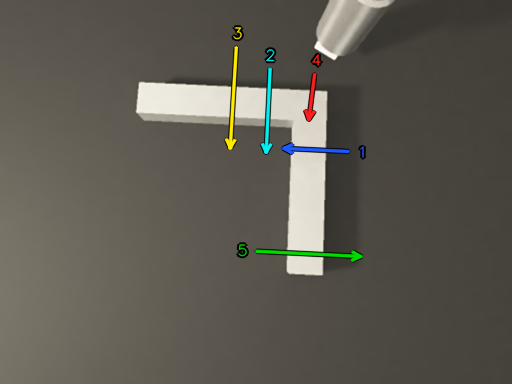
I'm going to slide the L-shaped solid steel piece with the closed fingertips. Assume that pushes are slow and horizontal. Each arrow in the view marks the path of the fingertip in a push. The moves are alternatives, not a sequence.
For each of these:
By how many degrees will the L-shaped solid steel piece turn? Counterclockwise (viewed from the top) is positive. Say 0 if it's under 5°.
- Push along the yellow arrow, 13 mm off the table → 21
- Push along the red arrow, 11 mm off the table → -15
